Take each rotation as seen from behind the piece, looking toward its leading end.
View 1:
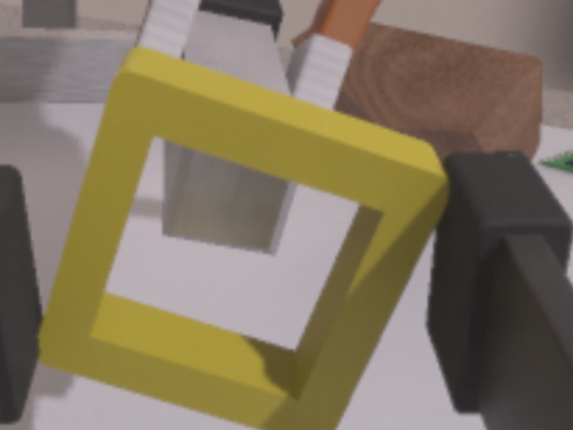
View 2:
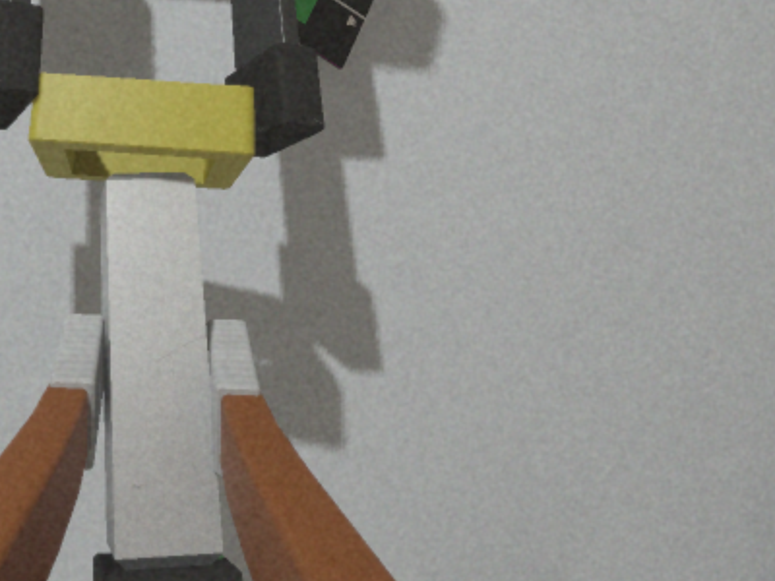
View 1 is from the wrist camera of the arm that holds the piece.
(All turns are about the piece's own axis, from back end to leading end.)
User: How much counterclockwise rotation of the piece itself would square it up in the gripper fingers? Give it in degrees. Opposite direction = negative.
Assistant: +20
